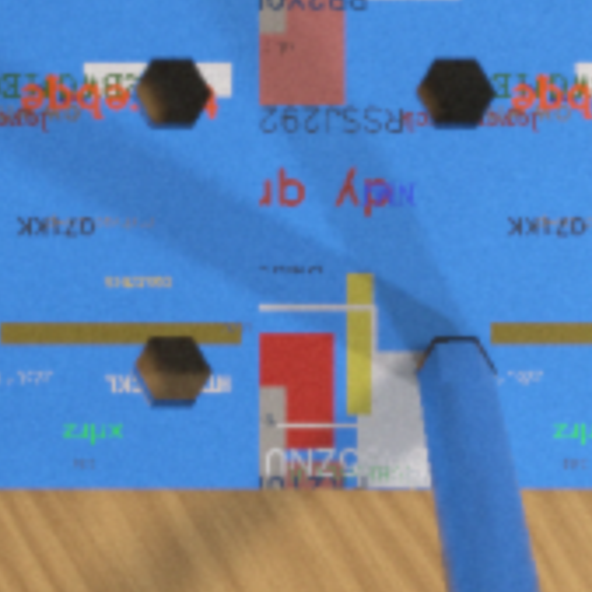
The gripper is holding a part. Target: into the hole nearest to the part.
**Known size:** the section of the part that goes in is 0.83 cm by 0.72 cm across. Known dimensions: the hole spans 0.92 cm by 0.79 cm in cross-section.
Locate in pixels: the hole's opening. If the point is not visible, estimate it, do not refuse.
(455, 371)
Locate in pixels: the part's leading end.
(454, 371)
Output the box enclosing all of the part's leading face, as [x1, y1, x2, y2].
[424, 343, 485, 399]
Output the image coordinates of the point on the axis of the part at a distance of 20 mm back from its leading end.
(471, 466)
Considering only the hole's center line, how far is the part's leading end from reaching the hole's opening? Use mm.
1.7 mm
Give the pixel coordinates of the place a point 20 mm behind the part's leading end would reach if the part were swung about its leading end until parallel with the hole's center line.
(445, 445)
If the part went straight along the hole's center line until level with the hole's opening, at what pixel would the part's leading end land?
(455, 365)
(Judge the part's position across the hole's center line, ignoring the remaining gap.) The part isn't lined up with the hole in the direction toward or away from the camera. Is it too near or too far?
Too near
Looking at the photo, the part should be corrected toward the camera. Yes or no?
No
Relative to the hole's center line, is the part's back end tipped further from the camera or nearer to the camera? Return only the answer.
Further
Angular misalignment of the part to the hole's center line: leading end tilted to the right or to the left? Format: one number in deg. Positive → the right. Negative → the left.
-8
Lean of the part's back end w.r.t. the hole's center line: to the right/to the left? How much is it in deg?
Right, 8 deg
